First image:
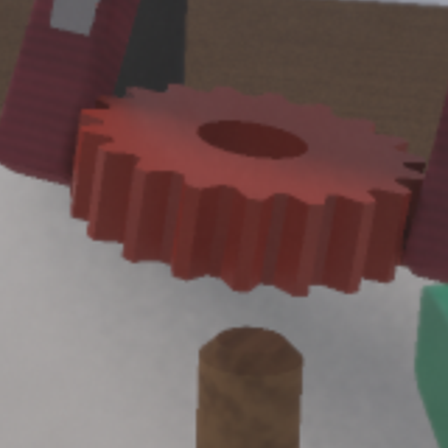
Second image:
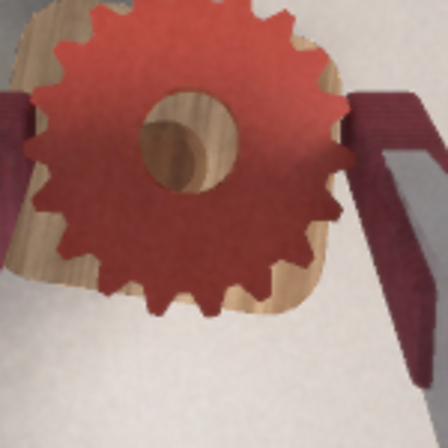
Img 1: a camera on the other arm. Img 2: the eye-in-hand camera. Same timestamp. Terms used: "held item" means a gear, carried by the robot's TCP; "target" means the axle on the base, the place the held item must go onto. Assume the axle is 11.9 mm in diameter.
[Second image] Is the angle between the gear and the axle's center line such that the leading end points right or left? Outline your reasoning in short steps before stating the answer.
Leading end at (188, 141)
10 mm back along its center line: (188, 140)
If it were straight, that would be at (199, 141)
The difference has a component of 10.9 px left
At about 8.66 px/mm, that's 10.9 / 8.66 = 1.3 mm
Its back end leans asin(1.3 / 10) = 7° that way, so its leading end points right
Answer: right
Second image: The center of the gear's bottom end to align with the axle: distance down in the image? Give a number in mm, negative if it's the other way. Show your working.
Leading end at (188, 141), axle at (167, 164)
Gap along the axis ≈ 14.5 mm
Pushed straight on, it lands at (175, 141)
Its miss has a component of 22.8 px up in the image
Scale that way ≈ 7.52 px/mm
Offset = 22.8 / 7.52 = 3.0 mm
Answer: 3.0
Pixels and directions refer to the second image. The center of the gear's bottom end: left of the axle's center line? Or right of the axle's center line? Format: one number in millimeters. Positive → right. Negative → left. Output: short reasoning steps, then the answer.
Leading end at (188, 141), axle at (167, 164)
Gap along the axis ≈ 14.5 mm
Pushed straight on, it lands at (175, 141)
Its miss has a component of 8.6 px right
Scale that way ≈ 7.21 px/mm
Offset = 8.6 / 7.21 = 1.2 mm
Answer: 1.2
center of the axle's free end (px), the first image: (251, 339)
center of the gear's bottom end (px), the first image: (238, 224)
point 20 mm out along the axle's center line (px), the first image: (258, 171)
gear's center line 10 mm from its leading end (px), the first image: (252, 139)
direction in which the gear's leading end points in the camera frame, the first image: [-0.11, 0.94, 0.32]
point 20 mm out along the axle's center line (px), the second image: (184, 168)
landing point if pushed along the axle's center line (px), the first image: (233, 347)
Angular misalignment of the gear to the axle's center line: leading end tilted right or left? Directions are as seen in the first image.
left
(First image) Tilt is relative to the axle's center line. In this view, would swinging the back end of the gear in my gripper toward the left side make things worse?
No
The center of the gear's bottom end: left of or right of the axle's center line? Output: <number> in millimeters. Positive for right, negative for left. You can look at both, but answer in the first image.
-2.0
